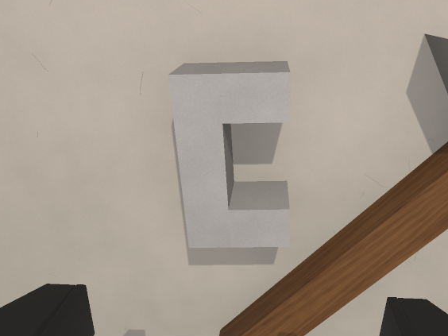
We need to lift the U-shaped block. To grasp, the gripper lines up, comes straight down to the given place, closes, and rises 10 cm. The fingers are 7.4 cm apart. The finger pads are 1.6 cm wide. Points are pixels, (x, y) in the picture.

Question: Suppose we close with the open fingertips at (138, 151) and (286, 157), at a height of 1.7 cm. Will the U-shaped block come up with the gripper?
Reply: Yes.
